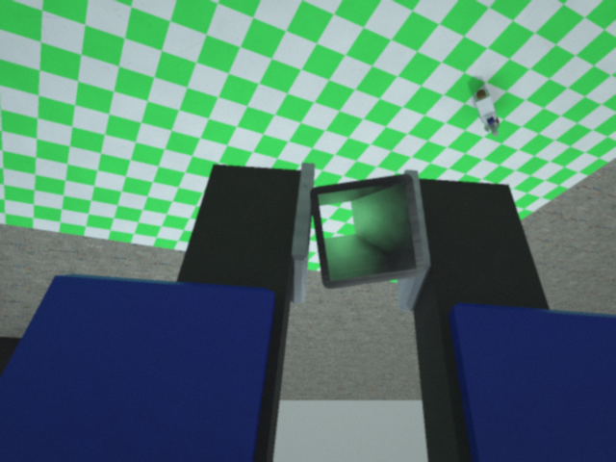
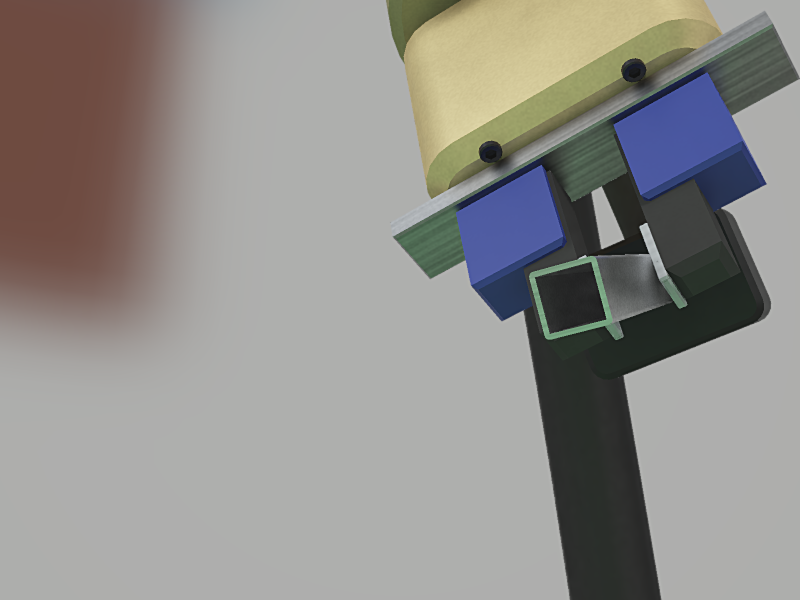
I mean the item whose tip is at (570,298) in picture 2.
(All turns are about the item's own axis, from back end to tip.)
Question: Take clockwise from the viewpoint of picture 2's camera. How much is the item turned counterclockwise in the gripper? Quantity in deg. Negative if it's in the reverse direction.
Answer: -12
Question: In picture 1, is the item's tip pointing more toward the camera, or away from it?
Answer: away
